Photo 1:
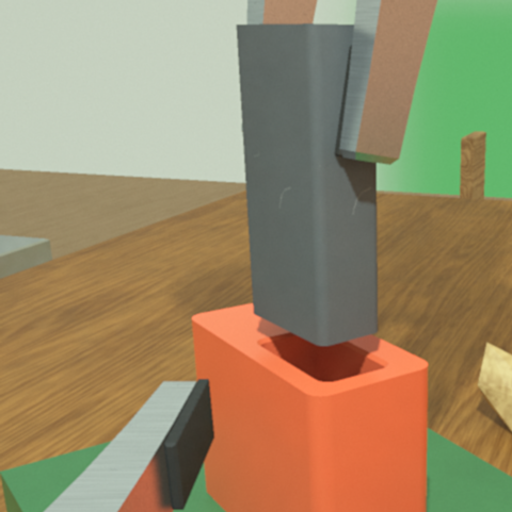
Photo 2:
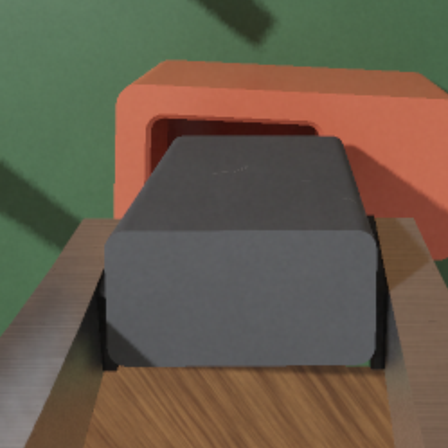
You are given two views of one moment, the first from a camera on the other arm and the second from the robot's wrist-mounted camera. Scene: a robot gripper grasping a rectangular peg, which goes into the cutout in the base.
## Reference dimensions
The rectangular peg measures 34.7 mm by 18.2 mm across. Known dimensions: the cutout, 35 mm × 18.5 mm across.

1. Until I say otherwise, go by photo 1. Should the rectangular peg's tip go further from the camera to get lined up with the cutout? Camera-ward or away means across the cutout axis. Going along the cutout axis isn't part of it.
no

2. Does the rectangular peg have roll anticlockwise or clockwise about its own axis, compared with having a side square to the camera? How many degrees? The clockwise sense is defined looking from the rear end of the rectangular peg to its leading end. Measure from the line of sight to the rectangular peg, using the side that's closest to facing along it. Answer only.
33° anticlockwise

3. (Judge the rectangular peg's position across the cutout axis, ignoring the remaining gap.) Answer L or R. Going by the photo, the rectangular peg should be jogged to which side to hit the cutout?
R

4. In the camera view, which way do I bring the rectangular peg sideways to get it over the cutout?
To the right

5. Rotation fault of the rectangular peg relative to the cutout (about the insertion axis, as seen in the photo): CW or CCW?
CCW

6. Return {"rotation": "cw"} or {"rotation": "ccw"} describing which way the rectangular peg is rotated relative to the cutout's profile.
{"rotation": "ccw"}
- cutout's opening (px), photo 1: [320, 352]
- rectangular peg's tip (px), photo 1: [313, 321]
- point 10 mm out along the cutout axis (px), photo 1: [319, 316]
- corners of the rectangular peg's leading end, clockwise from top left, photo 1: [249, 312], [307, 299], [381, 331], [322, 347]
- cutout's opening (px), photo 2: [234, 166]
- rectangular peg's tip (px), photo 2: [258, 180]
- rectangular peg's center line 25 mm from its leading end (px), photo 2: [253, 209]
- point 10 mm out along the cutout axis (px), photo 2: [231, 175]
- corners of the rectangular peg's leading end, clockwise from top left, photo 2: [170, 136], [344, 135], [343, 223], [172, 224]
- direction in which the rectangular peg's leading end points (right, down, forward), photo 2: [-0.03, -0.17, 0.98]
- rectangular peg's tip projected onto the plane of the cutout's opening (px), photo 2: [259, 173]
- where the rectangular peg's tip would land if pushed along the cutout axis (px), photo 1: [314, 345]

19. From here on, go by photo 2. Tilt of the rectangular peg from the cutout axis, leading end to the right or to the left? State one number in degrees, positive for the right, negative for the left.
0
